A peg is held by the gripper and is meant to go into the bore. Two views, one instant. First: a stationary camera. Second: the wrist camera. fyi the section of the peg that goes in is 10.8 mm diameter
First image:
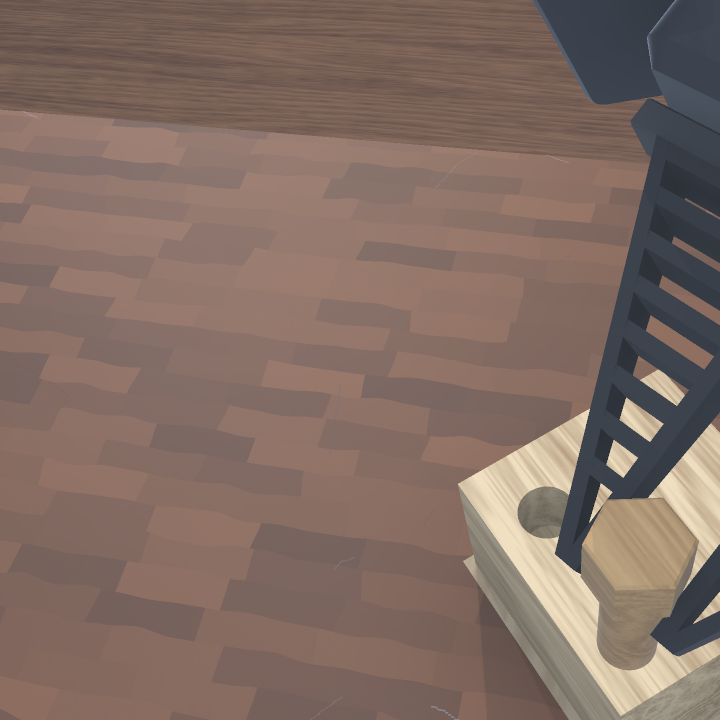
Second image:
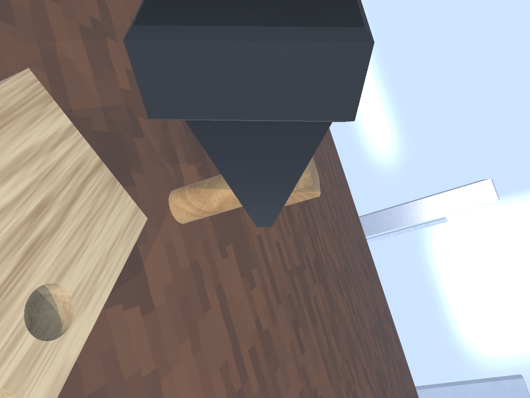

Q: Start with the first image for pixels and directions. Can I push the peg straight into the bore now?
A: Not yet. Swing the peg's back end 2 deg to the left, pivoting on its tip. Move the peg 14 mm to the left and 36 mm further from the camera. Then guide it straight in.

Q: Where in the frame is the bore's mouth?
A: [546, 512]

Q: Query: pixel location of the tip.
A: [626, 641]

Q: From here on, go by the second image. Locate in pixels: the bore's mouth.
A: [50, 311]

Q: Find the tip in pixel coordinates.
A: [179, 206]

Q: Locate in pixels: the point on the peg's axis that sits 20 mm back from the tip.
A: [237, 188]

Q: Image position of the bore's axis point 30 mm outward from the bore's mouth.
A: [159, 291]

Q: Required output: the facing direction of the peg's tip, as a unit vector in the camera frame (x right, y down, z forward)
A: [-0.92, 0.27, 0.29]

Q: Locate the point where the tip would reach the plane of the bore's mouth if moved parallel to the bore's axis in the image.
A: [132, 219]

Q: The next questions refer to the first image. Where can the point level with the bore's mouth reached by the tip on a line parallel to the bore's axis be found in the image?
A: [625, 676]
